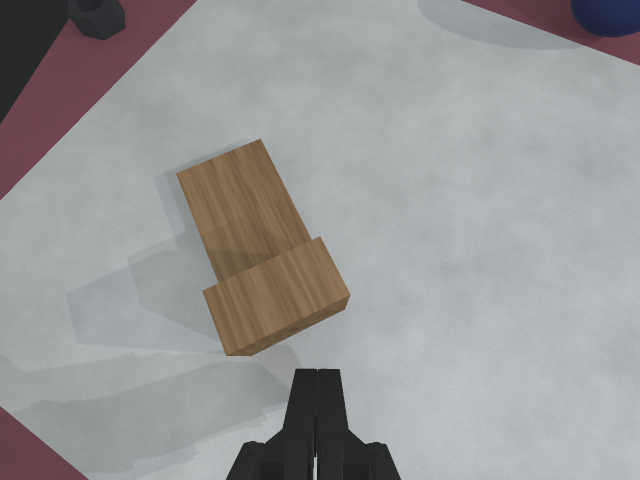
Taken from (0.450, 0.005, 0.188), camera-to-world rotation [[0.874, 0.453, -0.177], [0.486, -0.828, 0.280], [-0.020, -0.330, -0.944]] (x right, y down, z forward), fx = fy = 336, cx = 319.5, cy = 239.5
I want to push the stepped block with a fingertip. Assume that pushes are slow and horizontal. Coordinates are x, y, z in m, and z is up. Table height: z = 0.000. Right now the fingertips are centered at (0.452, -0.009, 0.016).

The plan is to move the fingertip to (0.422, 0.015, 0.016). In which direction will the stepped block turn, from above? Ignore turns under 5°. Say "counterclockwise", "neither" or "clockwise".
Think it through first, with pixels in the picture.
The push goes from (317, 387) to (288, 312).
In the picture, it goes mostly up.
The center of mass is at (267, 265).
The push's line passes through the center of mass.
Pushing up, through the center of mass, slides it with almost no turn.
Answer: neither

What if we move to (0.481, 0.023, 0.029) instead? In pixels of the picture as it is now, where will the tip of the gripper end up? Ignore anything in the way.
(408, 356)

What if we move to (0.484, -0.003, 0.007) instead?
(381, 409)
